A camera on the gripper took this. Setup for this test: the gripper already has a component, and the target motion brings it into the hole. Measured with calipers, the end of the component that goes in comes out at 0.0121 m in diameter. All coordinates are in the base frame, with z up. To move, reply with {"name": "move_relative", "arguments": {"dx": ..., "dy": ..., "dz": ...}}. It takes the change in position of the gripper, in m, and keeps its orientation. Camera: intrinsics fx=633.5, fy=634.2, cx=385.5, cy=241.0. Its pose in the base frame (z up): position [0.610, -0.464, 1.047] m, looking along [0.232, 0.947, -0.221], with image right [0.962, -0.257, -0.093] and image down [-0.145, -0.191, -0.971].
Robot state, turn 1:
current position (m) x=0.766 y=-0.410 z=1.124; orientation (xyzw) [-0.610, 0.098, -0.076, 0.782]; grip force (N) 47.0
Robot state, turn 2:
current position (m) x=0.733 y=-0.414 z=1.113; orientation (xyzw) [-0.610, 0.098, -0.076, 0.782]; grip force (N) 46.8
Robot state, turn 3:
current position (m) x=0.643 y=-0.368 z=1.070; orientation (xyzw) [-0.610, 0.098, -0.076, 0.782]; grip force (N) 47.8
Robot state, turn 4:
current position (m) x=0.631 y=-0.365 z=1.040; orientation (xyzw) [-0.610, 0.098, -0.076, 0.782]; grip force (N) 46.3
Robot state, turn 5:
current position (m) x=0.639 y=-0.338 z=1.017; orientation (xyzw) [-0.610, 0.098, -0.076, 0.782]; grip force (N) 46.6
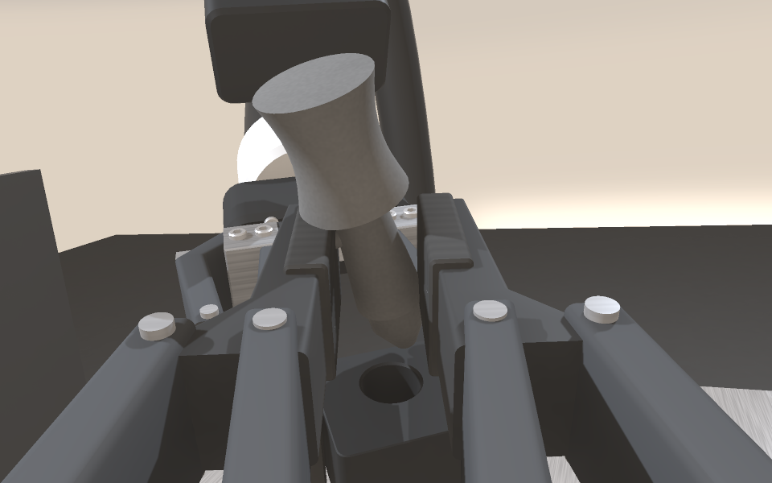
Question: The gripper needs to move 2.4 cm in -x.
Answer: {"name": "move_relative", "arguments": {"dx": -0.024, "dy": 0.000, "dz": 0.000}}
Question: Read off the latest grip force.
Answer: 46.6 N
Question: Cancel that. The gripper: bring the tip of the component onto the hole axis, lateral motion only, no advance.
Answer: {"name": "move_relative", "arguments": {"dx": -0.006, "dy": -0.009, "dz": -0.002}}
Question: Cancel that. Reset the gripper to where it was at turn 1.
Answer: {"name": "move_relative", "arguments": {"dx": 0.127, "dy": -0.072, "dz": 0.107}}
